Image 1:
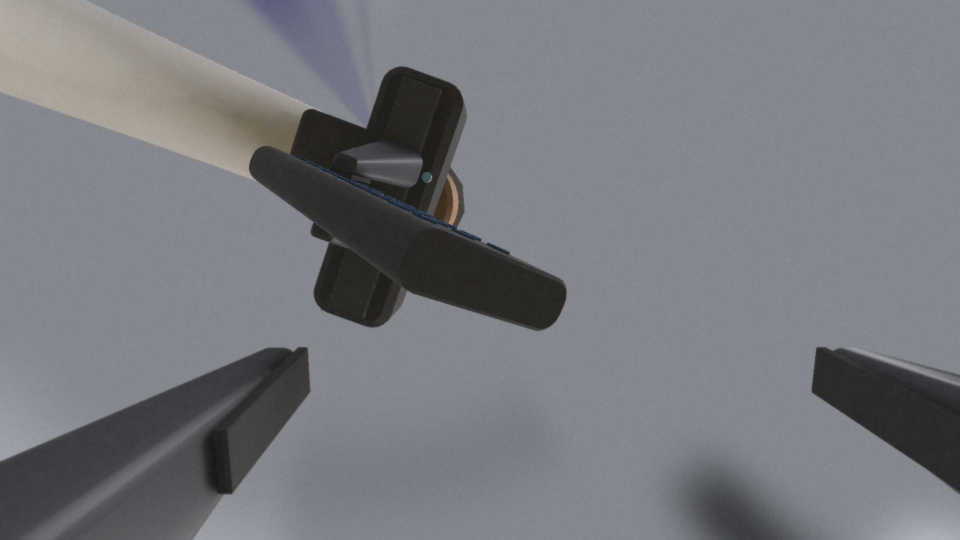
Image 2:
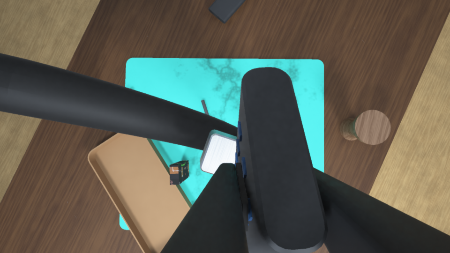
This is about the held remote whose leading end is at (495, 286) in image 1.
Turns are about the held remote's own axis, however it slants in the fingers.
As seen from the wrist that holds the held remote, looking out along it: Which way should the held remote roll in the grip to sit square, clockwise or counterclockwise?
clockwise
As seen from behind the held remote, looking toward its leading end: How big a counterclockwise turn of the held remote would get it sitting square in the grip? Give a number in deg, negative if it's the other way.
-5
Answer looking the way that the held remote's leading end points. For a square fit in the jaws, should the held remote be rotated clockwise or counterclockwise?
clockwise
